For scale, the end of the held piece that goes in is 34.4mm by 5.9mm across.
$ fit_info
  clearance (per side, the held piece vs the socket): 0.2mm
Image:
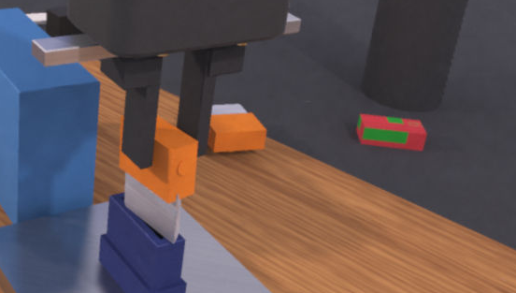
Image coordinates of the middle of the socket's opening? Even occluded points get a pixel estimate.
[146, 216]

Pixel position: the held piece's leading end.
[153, 222]

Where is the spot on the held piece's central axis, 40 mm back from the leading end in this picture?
[157, 139]

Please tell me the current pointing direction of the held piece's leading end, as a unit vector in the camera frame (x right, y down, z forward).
[-0.04, 0.89, 0.45]

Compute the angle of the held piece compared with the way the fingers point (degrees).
3°

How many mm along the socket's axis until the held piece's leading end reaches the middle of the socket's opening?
0 mm

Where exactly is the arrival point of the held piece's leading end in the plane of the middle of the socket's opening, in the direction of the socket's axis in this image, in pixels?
[153, 222]

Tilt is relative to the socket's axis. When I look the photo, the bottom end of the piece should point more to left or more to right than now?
left

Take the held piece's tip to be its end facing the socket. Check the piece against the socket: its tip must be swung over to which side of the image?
Left

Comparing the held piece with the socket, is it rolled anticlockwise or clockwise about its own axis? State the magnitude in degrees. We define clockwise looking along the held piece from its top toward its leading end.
Anticlockwise, 8°

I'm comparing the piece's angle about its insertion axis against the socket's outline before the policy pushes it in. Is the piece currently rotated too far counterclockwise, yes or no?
Yes.

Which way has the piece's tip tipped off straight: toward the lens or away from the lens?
Away from the lens, by 2°.

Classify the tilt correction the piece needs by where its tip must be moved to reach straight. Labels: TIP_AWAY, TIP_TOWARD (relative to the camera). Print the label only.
TIP_TOWARD

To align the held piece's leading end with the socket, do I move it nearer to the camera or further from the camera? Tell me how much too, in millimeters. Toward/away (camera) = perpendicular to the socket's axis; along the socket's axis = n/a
Further, 4 mm

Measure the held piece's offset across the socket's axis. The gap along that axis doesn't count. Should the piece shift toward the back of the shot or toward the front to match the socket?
Toward the back

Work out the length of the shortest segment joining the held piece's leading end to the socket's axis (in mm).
6 mm
